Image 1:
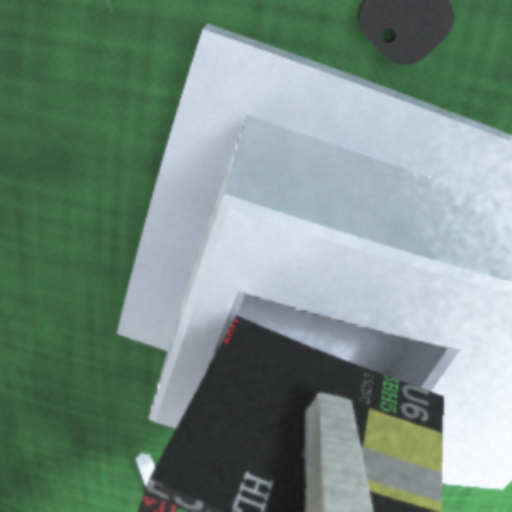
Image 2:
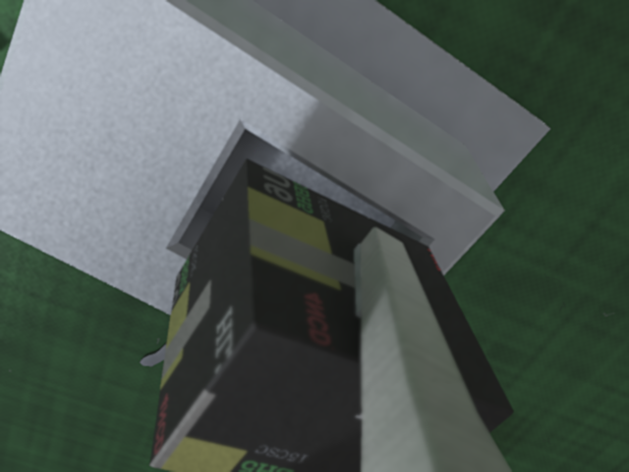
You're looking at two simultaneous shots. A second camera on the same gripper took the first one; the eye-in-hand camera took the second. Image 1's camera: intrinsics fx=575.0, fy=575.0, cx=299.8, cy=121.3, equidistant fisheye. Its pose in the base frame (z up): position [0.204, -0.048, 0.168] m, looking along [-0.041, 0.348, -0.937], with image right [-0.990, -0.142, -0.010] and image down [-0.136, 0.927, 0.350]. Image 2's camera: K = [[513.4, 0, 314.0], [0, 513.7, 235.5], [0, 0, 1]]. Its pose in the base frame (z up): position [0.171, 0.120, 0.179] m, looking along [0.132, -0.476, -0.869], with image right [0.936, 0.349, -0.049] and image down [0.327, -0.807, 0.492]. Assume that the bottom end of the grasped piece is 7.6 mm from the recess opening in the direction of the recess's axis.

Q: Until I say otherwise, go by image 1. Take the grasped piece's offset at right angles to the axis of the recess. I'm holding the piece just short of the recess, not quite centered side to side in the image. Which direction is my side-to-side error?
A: Leftward.
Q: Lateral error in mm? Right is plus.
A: -2.2 mm
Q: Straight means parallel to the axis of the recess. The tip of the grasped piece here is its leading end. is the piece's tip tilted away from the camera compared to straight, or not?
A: yes
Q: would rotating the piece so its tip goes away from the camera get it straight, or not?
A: no
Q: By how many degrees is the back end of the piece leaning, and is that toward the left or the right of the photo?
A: 11°, toward the left.
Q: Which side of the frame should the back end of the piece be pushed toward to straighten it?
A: Right
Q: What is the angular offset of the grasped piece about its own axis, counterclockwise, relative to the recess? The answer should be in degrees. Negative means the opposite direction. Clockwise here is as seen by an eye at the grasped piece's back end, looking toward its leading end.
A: 1
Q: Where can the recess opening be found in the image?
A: (322, 381)
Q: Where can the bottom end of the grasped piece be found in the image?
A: (314, 406)
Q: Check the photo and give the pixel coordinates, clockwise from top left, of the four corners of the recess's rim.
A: (244, 299), (449, 353), (384, 443), (202, 400)
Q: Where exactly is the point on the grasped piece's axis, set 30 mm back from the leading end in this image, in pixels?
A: (285, 505)
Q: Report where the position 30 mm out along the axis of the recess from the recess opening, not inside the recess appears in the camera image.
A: (325, 481)
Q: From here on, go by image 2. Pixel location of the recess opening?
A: (297, 243)
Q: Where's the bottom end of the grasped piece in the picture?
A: (304, 260)
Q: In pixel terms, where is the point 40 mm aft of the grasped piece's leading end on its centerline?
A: (329, 399)
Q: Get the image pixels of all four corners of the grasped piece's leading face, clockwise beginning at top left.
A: (247, 159), (425, 245), (347, 335), (179, 275)
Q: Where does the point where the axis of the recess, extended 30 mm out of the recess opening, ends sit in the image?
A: (286, 319)
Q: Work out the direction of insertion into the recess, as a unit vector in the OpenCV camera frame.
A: [0.05, -0.49, 0.87]
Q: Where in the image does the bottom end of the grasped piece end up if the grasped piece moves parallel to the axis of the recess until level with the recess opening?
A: (306, 244)
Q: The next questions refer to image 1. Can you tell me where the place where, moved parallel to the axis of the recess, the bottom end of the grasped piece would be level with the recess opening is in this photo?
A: (313, 383)
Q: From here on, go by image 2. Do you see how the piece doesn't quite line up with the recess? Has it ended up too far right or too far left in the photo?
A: It's ended up too far right.
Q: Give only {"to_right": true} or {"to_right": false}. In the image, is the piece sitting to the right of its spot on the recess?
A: {"to_right": true}
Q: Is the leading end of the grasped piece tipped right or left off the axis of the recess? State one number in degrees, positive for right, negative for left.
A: -11
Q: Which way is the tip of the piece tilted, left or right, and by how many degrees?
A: Left, 11 degrees
